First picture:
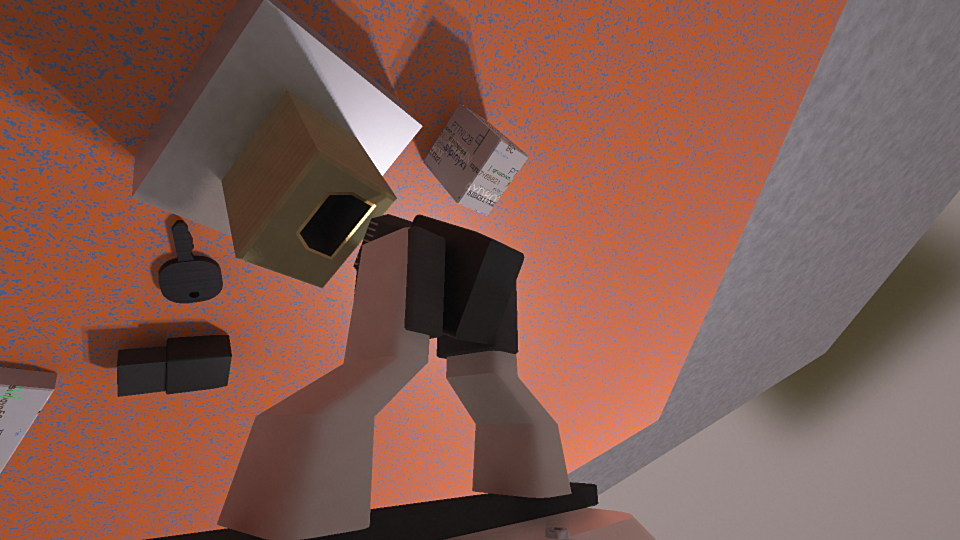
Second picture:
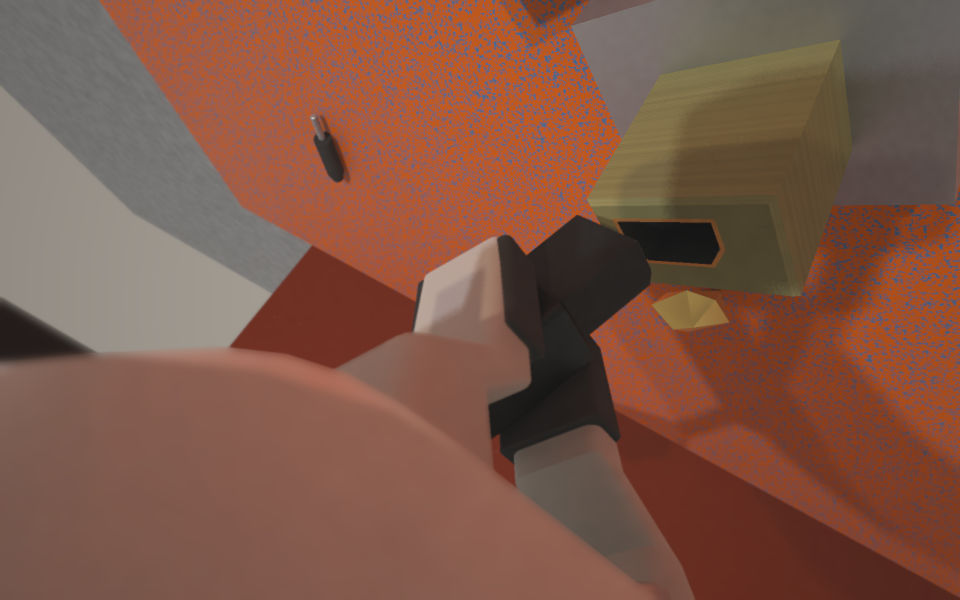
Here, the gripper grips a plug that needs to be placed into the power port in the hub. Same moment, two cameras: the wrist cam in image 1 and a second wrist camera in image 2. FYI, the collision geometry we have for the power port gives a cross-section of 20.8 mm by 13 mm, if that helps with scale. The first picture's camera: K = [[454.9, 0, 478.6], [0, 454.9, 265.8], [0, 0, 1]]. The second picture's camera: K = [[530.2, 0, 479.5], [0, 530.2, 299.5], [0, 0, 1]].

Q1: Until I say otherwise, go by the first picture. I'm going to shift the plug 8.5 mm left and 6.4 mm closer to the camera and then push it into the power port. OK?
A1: Not yet. Tilt the plug's back end 23° left and 10° farther from the camera, pivoting on its leading end. Twist it 5° clockwise, as seen from its back end. Then make that move, and push it straight in.
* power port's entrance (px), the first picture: x=333, y=223
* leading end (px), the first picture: x=378, y=247
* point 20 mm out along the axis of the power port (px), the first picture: x=352, y=264
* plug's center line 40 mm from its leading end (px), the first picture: x=479, y=289
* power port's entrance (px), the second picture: x=670, y=242
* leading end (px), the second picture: x=617, y=249
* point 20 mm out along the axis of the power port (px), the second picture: x=633, y=316
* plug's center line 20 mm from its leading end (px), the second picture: x=541, y=311
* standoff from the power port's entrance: 11.0 mm
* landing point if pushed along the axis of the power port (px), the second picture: x=638, y=210
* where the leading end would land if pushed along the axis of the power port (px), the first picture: x=367, y=227
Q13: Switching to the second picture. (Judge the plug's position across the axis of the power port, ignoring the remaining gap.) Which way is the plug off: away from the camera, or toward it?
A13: toward
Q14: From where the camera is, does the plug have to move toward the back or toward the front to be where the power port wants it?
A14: back
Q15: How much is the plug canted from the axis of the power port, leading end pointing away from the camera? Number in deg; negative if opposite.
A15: -12
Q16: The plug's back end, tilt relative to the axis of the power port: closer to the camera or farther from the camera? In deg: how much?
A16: farther, 12°
